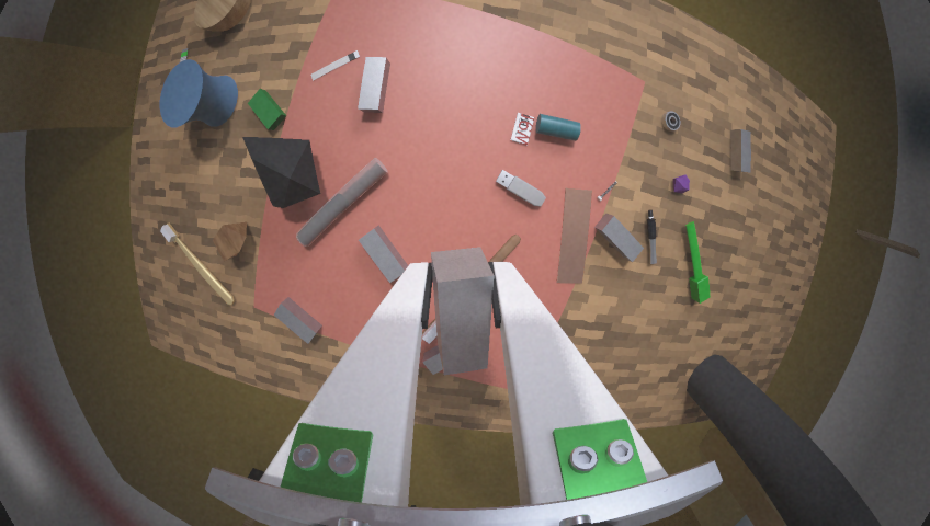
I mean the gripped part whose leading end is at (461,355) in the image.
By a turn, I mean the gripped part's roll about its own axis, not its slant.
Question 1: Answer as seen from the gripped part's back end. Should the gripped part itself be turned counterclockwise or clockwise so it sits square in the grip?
Clockwise

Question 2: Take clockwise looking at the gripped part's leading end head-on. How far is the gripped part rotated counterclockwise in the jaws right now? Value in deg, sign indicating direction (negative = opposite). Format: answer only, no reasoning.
-10.4

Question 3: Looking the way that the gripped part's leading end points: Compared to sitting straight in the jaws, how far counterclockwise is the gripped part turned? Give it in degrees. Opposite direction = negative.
+10.4
